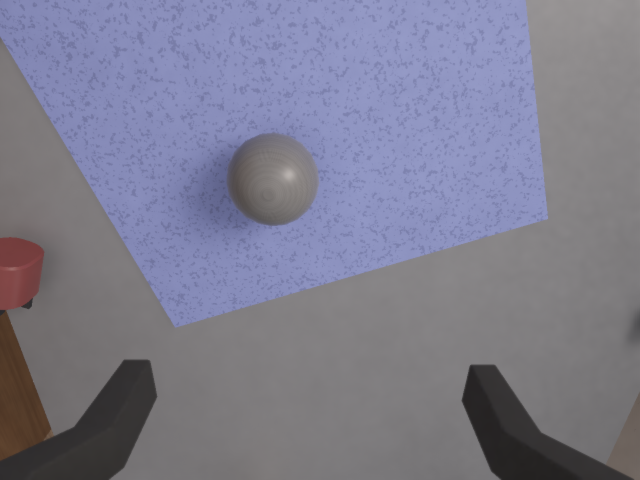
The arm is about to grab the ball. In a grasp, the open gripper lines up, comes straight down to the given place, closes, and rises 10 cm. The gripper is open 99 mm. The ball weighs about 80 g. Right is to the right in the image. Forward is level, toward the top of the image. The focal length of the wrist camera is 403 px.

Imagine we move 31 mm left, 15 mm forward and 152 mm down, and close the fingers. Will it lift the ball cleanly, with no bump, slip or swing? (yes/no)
no

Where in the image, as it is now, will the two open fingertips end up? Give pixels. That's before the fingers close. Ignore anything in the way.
(187, 187) and (341, 190)
